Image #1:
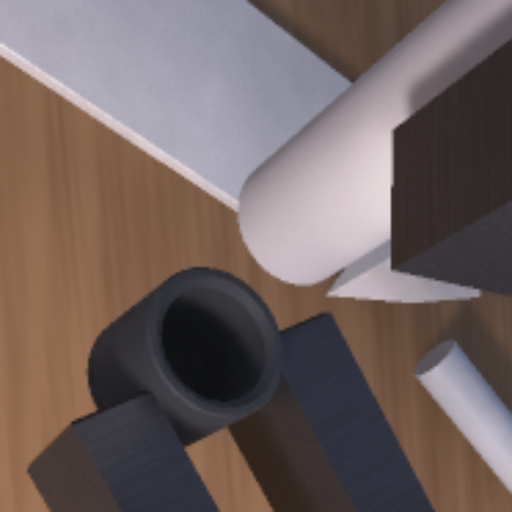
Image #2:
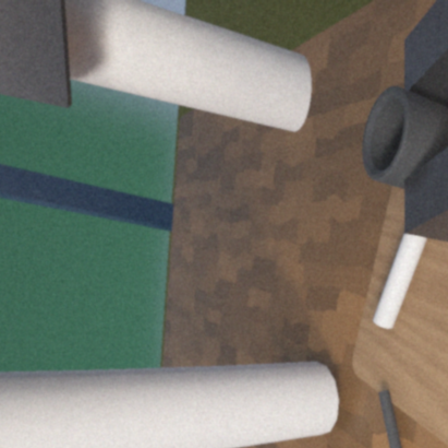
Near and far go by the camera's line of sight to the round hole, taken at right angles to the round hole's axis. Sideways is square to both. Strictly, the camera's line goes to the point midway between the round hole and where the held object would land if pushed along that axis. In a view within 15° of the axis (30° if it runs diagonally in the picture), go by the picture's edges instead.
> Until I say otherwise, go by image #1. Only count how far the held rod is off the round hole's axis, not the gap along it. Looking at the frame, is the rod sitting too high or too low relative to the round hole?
Too high
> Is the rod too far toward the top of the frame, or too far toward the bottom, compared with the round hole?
Too far toward the top
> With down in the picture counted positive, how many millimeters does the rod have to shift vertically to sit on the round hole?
7.1 mm
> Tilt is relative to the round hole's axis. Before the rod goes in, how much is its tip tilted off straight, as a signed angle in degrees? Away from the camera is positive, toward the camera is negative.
+5.4°
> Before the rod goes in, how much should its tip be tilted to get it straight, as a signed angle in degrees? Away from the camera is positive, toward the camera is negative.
-5.4°
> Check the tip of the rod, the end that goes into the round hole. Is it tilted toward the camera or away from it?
Away from it
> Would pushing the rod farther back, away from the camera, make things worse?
Yes
